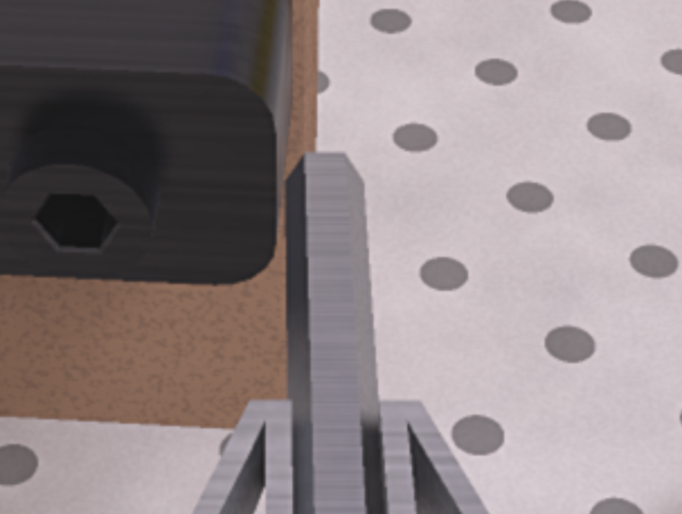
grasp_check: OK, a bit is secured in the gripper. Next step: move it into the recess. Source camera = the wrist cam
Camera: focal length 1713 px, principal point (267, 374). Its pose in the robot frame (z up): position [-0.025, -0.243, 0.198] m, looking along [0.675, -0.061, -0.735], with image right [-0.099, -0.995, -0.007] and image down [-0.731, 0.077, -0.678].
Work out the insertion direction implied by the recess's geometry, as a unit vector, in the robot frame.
[0.98, -0.18, 0.00]

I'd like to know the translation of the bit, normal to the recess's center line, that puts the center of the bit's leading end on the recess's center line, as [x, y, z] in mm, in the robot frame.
[4.8, 26.8, -10.0]

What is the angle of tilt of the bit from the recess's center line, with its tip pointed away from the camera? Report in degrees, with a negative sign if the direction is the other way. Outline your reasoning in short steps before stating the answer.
If it were straight, the bit would be seen about 41° from end-on
It's seen about 36° from end-on
Its tail end leans 41 - 36 = 5° closer to the camera, so its tip points farther from the camera
So: 5

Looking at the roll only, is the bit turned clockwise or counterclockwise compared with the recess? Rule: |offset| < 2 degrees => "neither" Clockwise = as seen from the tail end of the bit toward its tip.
neither

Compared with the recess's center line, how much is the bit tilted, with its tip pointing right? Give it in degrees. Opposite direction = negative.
-4

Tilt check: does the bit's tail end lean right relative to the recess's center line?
Yes

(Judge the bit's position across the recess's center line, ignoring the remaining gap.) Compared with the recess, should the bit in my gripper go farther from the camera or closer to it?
It should go farther from the camera.

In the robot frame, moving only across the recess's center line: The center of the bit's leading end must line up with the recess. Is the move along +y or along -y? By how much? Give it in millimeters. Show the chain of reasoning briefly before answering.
Move right ≈ -25.3 mm, along [-0.17, -0.97, -0.16]
Move farther from the camera ≈ 14.2 mm, along [0.03, 0.15, -0.99]
y: -25.3 × -0.97 + 14.2 × 0.15 = 26.7 mm
So: 26.7 mm +y

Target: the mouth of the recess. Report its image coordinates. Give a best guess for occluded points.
(75, 223)

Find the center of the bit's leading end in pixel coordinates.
(324, 178)

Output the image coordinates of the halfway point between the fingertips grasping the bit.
(334, 432)

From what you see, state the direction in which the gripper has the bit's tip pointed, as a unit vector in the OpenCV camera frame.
[0.00, -0.68, 0.73]

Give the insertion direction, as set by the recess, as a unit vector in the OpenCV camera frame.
[0.08, -0.73, 0.68]

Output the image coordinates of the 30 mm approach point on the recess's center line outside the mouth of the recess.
(28, 430)

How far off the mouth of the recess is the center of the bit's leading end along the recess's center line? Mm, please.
2.1 mm

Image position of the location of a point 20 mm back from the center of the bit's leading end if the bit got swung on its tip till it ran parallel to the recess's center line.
(312, 315)

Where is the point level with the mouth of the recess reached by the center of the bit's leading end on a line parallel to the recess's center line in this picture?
(325, 164)

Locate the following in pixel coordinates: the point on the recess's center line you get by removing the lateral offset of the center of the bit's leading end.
(72, 236)

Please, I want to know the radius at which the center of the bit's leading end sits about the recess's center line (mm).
29.0
